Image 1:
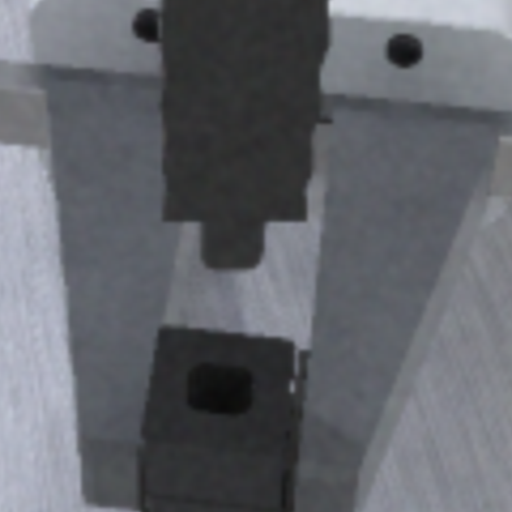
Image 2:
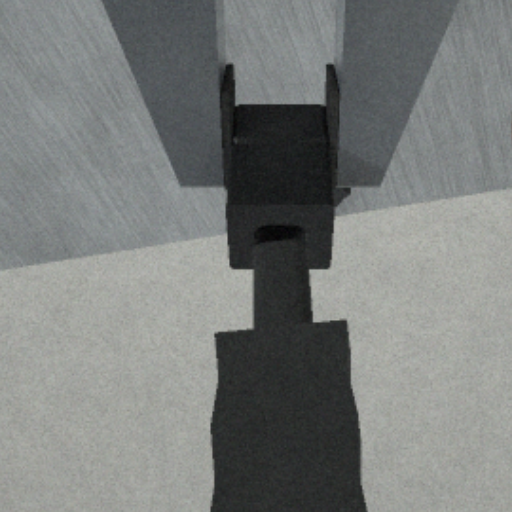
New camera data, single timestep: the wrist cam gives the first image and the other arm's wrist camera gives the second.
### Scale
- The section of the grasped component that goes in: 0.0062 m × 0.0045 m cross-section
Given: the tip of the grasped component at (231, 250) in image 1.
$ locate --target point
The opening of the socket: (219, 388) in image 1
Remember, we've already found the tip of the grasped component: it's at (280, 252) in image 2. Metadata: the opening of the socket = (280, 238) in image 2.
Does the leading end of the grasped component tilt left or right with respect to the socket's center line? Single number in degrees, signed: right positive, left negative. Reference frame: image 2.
-2

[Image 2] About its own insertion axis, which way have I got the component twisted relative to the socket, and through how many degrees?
Counterclockwise, through 8 degrees.

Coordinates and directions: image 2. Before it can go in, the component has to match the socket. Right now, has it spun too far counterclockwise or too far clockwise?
counterclockwise

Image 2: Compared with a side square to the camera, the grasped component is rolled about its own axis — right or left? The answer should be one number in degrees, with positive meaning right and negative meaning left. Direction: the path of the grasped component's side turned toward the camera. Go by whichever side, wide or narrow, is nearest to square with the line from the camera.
-6

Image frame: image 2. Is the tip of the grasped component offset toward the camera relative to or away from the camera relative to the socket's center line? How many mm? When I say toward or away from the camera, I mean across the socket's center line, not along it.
Toward, 9 mm

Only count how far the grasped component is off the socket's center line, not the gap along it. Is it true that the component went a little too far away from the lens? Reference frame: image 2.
No

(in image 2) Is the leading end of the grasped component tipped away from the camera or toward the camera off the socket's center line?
Toward

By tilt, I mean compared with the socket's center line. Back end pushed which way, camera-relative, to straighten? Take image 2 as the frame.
Toward the camera.
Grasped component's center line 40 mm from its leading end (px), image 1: (243, 19)
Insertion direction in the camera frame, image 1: [-0.01, 0.66, 0.75]
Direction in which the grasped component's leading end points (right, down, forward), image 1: [-0.03, 0.62, 0.79]
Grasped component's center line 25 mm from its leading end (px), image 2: (289, 470)
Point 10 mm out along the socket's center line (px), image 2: (280, 296)
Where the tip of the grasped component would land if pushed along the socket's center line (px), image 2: (280, 187)
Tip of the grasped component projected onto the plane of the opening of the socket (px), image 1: (231, 305)
